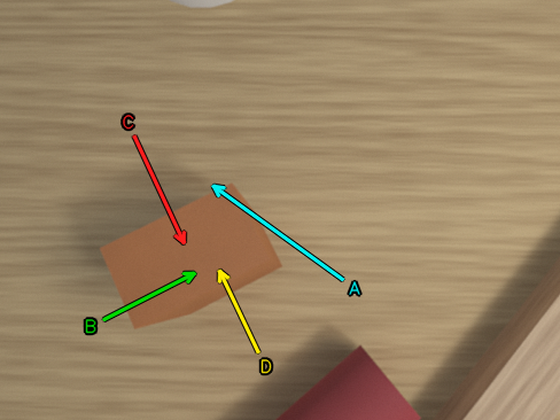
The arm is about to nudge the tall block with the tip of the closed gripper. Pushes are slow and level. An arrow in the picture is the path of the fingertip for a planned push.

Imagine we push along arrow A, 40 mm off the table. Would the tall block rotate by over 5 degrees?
Yes.
